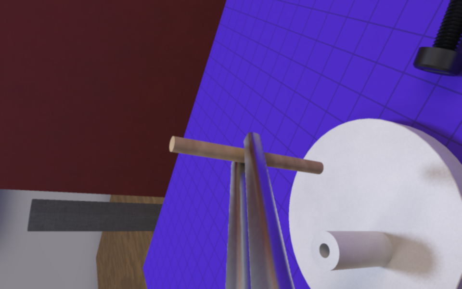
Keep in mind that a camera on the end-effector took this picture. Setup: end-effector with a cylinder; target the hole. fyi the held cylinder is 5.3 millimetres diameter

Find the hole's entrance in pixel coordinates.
(324, 250)

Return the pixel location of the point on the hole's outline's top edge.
(324, 243)

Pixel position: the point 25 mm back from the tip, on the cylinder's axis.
(270, 160)

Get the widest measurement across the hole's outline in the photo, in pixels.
15

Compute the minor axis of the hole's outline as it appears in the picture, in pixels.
10

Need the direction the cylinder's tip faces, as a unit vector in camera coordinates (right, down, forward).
[0.88, 0.16, 0.45]

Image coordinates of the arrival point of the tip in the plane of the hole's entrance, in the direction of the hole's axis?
(329, 169)

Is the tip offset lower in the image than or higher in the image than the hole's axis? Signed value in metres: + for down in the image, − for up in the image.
-0.0340

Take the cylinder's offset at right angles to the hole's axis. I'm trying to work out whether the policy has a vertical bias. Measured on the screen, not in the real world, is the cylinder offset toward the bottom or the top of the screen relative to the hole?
Top

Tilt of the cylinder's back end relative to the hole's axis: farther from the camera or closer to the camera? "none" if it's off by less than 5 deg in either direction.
none

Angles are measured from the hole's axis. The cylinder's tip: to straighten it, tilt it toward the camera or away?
Away, by 2°.

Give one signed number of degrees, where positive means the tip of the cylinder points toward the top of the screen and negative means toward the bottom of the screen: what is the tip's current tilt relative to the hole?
-2

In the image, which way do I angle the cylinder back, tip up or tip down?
Tip up
